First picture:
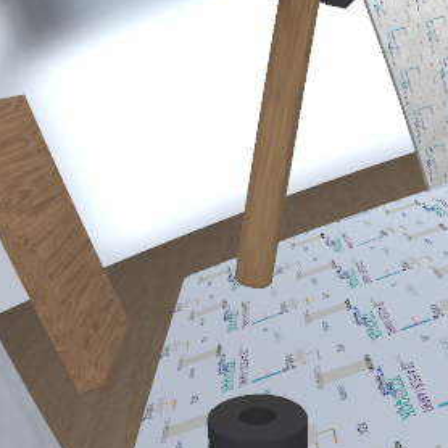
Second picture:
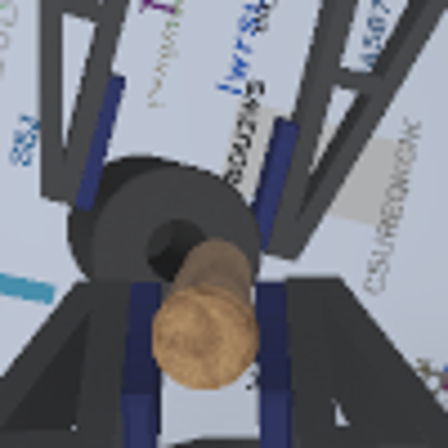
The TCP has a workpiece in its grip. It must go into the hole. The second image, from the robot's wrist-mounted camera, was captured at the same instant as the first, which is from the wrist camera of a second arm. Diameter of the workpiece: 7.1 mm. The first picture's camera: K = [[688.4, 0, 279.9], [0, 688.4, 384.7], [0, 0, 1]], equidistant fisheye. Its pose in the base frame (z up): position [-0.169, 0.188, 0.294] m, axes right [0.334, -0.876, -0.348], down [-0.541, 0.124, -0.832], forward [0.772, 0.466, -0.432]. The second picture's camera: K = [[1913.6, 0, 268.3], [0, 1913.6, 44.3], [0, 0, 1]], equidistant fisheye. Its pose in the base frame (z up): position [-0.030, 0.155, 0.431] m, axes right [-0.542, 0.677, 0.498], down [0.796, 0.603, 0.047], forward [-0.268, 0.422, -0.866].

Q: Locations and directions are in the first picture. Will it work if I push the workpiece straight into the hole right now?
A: No. Tilt the workpiece's back end 10° left, pivoting on its tip. Then slide it straight in.
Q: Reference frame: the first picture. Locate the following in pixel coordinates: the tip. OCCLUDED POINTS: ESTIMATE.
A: [252, 283]
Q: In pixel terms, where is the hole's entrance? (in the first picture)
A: [257, 415]
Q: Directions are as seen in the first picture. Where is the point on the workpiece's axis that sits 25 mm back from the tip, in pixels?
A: [273, 152]
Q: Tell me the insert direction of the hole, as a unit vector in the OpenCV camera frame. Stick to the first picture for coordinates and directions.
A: [0.01, 0.90, 0.44]
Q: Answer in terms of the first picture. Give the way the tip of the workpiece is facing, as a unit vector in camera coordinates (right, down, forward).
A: [-0.16, 0.89, 0.42]
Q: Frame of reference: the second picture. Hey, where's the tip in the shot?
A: [216, 273]
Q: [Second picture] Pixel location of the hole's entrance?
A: [178, 251]
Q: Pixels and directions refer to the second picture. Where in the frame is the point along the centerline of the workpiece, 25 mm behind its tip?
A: [213, 289]
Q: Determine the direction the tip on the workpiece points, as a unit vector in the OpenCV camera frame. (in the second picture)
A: [-0.02, 0.06, 1.00]
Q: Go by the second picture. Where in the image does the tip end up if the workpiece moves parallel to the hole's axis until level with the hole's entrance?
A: [180, 251]
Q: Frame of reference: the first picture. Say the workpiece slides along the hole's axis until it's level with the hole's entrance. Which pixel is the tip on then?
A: [256, 416]
